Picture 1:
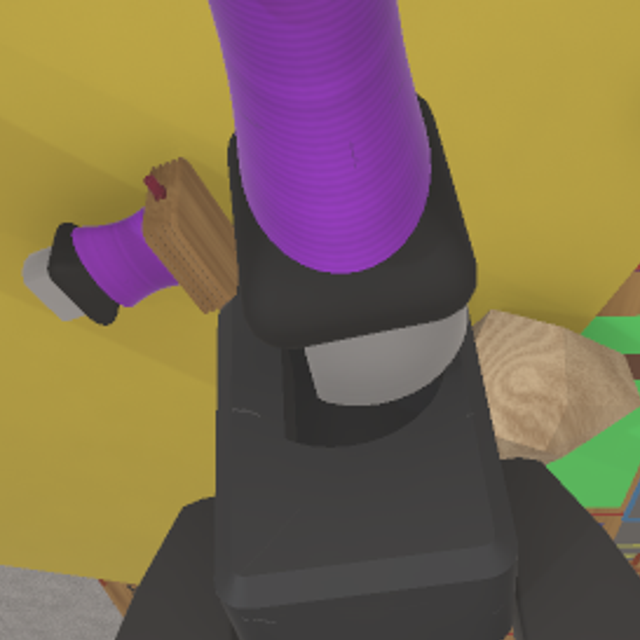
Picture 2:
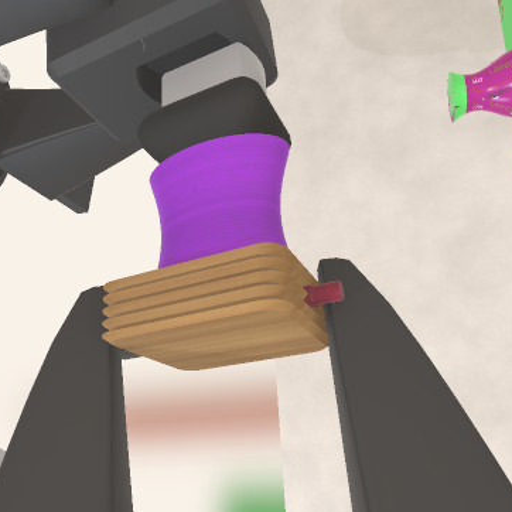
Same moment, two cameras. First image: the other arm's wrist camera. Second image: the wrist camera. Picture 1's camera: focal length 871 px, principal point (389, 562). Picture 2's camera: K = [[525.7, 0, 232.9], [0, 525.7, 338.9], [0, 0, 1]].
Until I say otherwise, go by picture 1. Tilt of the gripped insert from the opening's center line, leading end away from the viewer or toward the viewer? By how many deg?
3.3° away
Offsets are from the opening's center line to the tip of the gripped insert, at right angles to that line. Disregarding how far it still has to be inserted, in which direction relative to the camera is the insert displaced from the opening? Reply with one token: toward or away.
away
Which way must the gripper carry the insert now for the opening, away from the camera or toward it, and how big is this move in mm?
Toward the camera, 3.9 mm.
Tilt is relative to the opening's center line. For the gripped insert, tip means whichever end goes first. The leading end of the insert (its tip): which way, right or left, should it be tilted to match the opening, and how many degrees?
Left, 2.1°
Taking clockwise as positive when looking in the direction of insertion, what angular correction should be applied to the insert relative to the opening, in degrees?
2.9°
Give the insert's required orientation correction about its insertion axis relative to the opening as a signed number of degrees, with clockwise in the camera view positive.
2.9°
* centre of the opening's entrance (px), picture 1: (341, 366)
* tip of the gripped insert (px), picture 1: (367, 329)
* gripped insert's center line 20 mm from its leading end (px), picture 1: (335, 166)
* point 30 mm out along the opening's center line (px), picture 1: (290, 83)
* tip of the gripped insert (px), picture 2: (213, 78)
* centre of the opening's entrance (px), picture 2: (189, 72)
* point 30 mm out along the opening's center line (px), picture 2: (202, 199)
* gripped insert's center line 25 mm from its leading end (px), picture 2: (217, 182)
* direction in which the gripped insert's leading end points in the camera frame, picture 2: [-0.04, -0.96, 0.29]
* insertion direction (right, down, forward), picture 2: [-0.11, -0.96, 0.28]
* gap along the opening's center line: 0.8 mm
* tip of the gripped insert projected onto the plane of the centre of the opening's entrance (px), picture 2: (213, 74)
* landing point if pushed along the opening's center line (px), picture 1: (368, 335)
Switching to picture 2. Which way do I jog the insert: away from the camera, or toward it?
toward
